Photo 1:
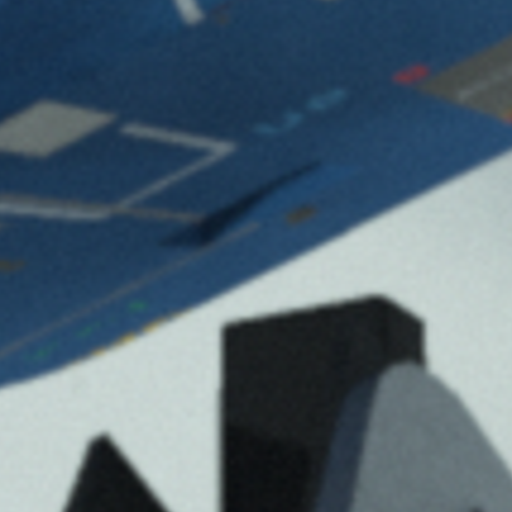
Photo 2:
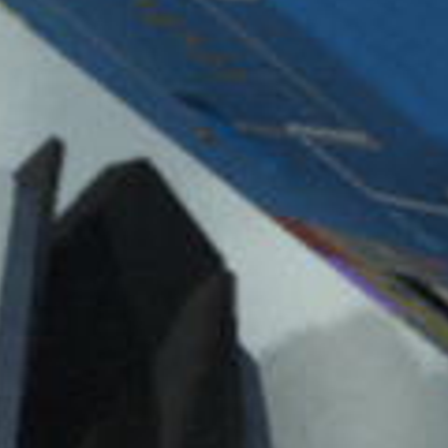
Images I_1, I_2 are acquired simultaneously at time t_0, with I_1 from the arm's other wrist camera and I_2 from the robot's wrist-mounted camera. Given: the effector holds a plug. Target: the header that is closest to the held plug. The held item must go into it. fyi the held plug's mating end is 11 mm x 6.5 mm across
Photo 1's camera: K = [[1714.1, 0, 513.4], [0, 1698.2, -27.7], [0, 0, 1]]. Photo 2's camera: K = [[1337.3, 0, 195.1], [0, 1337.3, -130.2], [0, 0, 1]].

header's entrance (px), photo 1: (257, 206)
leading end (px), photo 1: (323, 320)
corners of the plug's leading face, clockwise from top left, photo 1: (215, 321), (384, 289), (428, 318), (267, 347)
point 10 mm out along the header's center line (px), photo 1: (318, 362)
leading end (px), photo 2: (167, 212)
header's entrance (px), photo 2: (235, 137)
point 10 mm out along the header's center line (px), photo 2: (164, 247)
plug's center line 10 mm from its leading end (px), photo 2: (86, 303)
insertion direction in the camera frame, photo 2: [0.55, -0.77, 0.33]
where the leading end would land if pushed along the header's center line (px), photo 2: (217, 134)
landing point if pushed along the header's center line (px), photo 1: (279, 209)
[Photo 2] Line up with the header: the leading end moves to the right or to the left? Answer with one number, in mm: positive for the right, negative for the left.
1.3
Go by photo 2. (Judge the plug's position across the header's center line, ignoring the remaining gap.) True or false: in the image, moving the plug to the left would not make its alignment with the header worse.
False
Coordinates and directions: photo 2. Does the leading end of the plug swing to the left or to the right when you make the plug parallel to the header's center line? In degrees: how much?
7.6° left
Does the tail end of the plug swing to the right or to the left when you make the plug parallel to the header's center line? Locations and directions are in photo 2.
right
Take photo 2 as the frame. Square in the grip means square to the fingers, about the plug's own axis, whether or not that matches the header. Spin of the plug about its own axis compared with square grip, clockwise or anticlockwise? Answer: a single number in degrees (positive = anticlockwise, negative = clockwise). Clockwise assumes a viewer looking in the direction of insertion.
-2.1
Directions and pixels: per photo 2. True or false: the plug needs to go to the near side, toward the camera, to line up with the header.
True
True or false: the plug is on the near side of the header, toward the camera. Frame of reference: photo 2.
False
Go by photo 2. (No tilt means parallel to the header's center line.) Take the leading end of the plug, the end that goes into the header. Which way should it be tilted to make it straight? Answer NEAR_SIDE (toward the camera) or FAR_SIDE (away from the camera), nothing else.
NEAR_SIDE
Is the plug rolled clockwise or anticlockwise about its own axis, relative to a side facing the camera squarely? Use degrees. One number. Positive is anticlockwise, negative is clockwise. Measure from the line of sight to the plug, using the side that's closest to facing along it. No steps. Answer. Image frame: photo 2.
-20.1
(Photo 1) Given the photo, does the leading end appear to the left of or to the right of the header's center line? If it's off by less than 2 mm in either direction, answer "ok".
ok
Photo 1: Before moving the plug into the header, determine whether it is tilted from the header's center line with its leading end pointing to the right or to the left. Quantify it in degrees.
19.6° right
